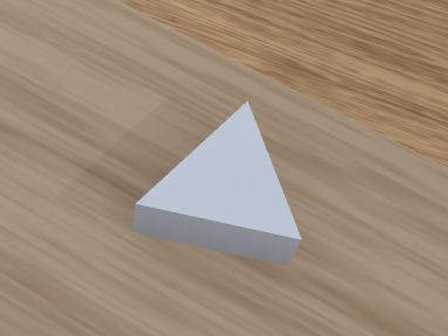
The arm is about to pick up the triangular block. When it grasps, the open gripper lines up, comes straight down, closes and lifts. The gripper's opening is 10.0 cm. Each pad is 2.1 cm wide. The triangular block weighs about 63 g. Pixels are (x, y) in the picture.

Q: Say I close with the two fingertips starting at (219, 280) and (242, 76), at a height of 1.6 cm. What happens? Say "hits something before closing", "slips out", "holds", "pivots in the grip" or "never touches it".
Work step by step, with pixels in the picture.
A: Way in: clear.
The fingers overlap it by 1.8 cm from their tips.
Width at the pads: 5.9 cm
Once gripped, the pads press on it head-on.
Weight: about 63 g
Center of mass: (223, 194), 0.9 cm horizontally from the middle of where it's gripped
The pads can hold that.
Answer: holds
